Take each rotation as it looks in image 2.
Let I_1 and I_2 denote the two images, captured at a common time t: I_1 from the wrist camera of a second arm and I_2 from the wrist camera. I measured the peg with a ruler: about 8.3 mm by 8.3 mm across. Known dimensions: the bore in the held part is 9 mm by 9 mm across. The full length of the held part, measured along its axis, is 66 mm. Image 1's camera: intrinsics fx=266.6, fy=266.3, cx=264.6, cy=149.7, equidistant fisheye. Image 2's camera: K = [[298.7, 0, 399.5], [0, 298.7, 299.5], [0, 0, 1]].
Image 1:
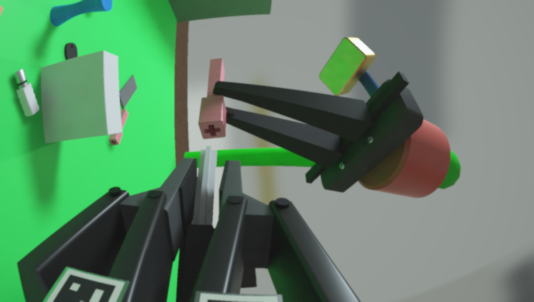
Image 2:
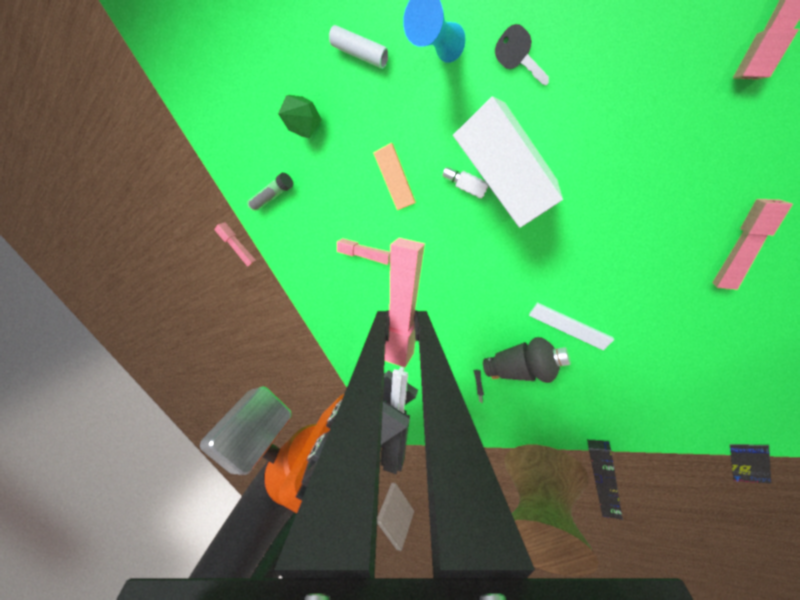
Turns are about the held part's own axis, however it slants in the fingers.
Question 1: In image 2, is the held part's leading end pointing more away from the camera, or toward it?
Away
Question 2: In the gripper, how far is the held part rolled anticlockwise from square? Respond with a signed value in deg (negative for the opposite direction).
-24
